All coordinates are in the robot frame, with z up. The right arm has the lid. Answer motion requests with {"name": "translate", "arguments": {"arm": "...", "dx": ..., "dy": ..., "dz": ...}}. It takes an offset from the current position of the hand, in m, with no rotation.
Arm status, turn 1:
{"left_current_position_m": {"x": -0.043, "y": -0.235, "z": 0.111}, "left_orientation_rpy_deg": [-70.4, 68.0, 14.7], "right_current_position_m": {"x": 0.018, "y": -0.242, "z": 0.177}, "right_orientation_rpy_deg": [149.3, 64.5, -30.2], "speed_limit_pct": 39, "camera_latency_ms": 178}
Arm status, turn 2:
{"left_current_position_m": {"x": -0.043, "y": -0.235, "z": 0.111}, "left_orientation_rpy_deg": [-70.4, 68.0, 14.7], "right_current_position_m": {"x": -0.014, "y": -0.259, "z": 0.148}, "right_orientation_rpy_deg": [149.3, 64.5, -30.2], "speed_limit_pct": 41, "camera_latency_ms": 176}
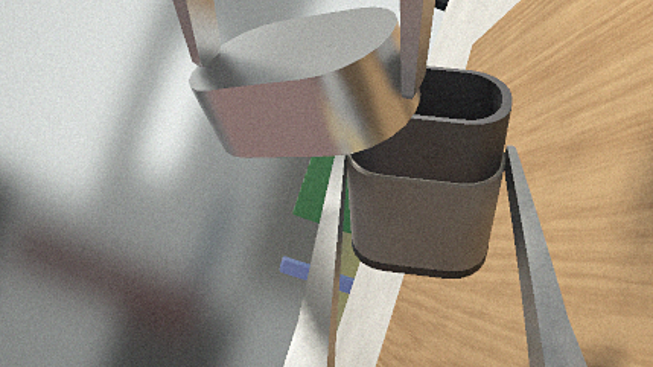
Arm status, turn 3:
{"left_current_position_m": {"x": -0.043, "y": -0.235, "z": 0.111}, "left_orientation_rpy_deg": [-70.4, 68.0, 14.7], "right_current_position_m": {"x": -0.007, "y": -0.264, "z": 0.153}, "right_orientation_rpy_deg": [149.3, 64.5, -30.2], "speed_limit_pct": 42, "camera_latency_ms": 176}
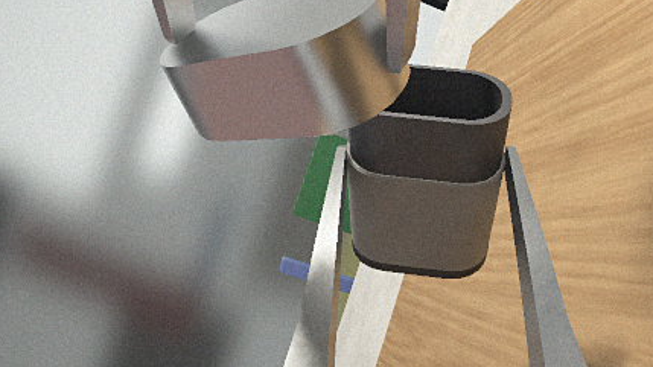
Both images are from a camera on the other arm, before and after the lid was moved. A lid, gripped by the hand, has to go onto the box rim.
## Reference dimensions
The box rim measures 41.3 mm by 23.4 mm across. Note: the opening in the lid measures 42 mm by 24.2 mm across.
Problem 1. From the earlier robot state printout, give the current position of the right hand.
{"x": -0.007, "y": -0.264, "z": 0.153}
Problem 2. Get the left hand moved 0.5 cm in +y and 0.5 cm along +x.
{"name": "translate", "arguments": {"arm": "left", "dx": 0.005, "dy": 0.005, "dz": 0.000}}
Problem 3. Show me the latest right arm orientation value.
[149.3, 64.5, -30.2]
